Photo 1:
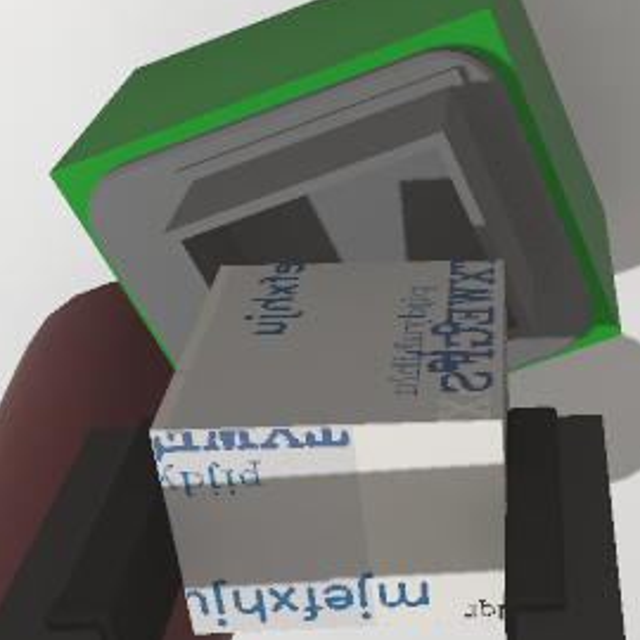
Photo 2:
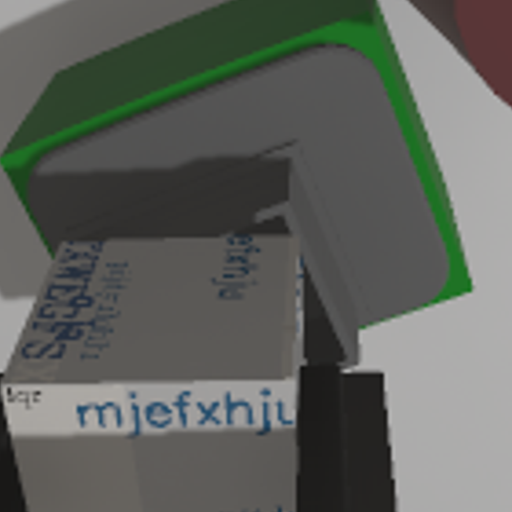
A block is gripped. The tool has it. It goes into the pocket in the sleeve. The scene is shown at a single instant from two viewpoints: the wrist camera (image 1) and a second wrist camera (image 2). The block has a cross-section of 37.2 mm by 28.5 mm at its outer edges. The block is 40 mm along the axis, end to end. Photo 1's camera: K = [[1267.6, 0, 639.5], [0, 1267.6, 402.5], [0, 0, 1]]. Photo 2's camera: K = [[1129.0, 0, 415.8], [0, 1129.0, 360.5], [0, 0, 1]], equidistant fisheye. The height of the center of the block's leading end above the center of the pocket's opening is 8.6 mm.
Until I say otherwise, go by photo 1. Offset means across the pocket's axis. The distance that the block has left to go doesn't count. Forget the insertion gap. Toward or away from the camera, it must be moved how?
Toward the camera

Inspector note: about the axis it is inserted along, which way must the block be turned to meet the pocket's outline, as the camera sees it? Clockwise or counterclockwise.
counterclockwise

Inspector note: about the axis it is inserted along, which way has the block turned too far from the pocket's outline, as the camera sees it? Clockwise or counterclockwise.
clockwise

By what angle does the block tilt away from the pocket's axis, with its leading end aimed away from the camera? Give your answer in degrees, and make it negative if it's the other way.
0

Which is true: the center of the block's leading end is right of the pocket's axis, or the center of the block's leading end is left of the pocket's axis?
Right
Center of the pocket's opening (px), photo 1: (355, 284)
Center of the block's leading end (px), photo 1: (373, 354)
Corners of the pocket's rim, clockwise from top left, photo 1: (180, 240), (436, 146), (519, 326), (281, 408)
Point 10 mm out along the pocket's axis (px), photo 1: (347, 318)
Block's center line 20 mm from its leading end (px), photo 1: (359, 433)
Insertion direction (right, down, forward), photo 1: [-0.08, -0.53, 0.84]
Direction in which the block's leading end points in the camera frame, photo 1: [-0.09, -0.53, 0.84]
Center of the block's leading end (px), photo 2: (186, 318)
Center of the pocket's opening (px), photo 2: (211, 326)
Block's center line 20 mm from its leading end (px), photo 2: (172, 388)
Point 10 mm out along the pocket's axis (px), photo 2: (206, 357)
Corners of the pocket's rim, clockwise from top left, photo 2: (72, 292), (282, 213), (348, 359), (149, 427)
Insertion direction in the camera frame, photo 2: [-0.08, -0.53, 0.84]
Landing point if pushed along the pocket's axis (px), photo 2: (191, 292)
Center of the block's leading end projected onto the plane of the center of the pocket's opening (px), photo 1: (379, 325)

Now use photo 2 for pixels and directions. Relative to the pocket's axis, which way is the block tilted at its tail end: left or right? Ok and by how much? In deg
1 degree left

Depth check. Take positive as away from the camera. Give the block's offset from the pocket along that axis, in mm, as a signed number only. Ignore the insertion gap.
-5.8

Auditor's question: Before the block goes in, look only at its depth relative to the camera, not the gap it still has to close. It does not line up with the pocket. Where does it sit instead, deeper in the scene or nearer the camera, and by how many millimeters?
Nearer the camera, 5.8 mm
